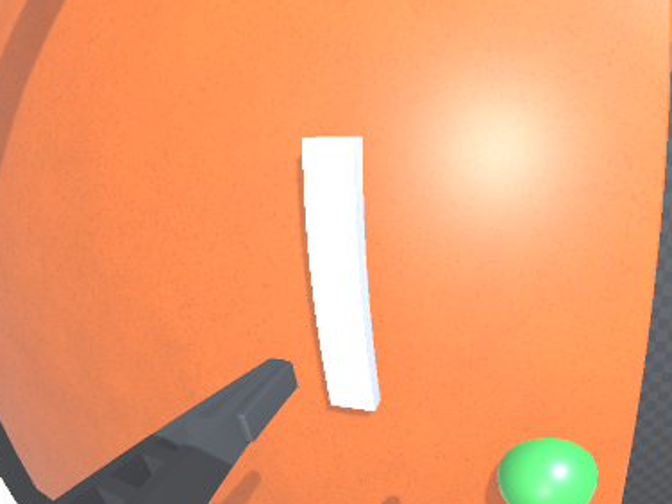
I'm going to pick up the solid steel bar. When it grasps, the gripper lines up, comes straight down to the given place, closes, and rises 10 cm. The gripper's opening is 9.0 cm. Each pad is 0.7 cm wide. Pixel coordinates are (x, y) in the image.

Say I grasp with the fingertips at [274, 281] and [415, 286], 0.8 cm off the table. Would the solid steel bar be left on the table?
No
